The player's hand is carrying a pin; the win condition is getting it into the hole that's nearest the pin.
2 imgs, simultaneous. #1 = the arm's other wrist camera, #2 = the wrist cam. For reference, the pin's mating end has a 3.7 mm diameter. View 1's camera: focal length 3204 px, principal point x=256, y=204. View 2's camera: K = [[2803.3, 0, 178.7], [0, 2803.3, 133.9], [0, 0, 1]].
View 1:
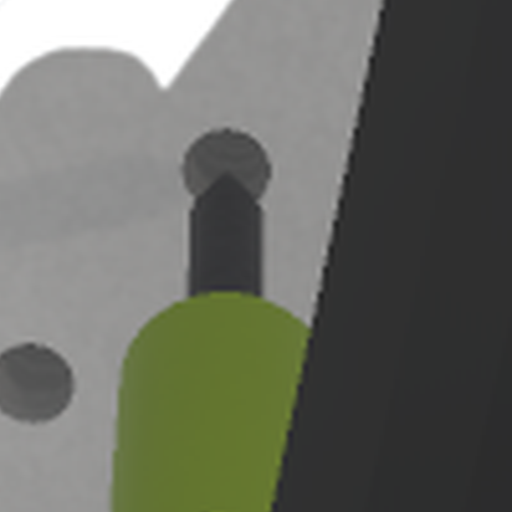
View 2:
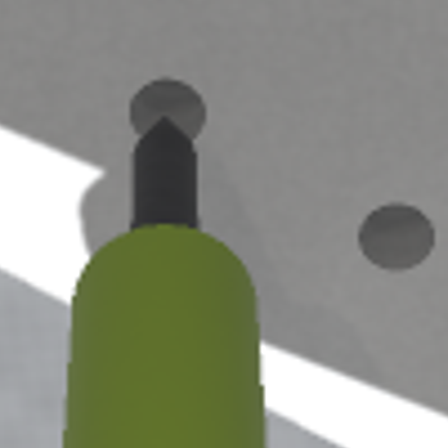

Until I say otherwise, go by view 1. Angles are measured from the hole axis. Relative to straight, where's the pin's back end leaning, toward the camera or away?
It's leaning away from the camera.

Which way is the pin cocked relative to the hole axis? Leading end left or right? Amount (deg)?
3 degrees left

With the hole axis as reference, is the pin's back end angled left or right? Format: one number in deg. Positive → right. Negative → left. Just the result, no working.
3
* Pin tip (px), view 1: x=226, y=175
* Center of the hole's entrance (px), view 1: x=226, y=171
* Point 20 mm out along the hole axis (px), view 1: x=204, y=308
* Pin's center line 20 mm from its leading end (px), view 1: x=225, y=340
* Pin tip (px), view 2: x=164, y=121
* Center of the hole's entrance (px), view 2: x=167, y=113
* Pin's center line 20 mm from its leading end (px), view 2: x=164, y=266
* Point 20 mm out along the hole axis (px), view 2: x=147, y=277
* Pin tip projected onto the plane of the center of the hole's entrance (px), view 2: x=165, y=113
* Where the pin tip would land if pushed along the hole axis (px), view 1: x=227, y=169
